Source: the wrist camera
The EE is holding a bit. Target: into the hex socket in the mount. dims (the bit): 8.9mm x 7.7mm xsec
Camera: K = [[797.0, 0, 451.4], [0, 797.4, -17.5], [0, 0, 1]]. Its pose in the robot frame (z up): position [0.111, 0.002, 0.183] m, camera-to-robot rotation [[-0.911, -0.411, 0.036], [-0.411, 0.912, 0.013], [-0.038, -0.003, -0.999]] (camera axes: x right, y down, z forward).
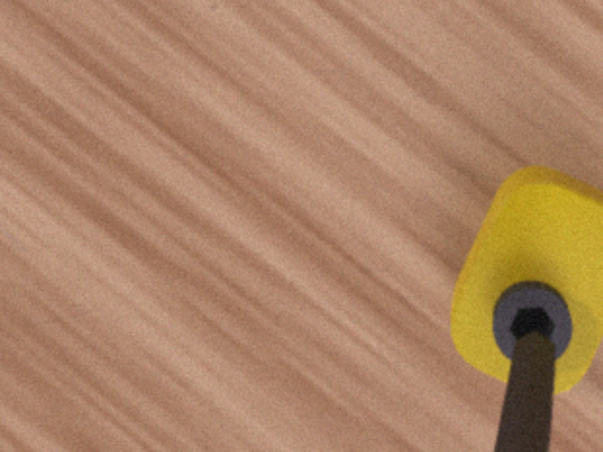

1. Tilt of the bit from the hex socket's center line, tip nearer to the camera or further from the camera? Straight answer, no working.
further

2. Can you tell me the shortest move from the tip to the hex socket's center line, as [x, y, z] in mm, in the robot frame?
[-0.1, -0.1, 0.0]

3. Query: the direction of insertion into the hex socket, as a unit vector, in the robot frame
[0.00, 0.00, -1.00]

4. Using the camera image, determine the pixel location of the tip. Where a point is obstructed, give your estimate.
x=535, y=352

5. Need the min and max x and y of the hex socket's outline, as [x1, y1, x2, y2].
[510, 306, 554, 348]

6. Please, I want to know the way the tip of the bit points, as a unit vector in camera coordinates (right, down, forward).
[0.16, 0.01, 0.99]

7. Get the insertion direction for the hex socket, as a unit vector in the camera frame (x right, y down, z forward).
[0.04, 0.00, 1.00]

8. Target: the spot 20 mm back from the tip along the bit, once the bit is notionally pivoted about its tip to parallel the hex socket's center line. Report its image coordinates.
x=543, y=407

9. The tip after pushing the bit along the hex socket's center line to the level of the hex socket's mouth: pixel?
x=532, y=328
